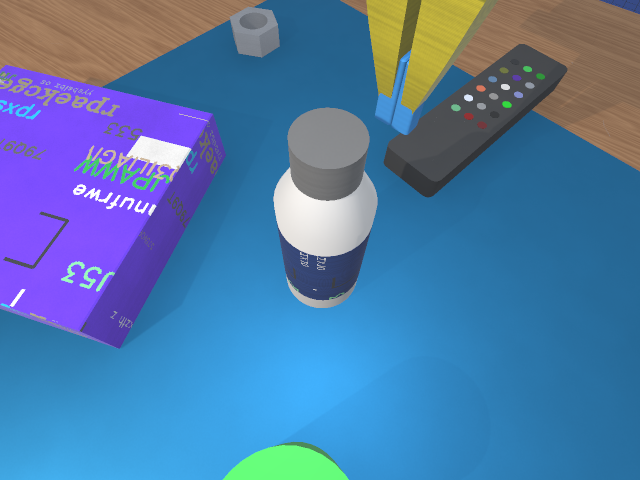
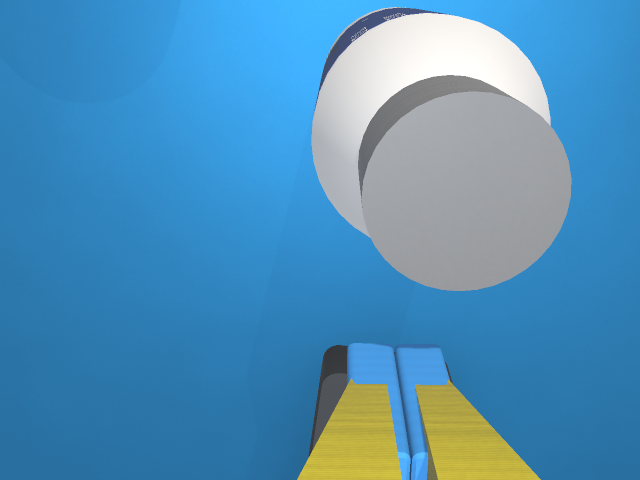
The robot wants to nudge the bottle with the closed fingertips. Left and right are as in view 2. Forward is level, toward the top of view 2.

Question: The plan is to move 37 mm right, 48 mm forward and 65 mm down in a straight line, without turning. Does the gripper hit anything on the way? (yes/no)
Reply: yes
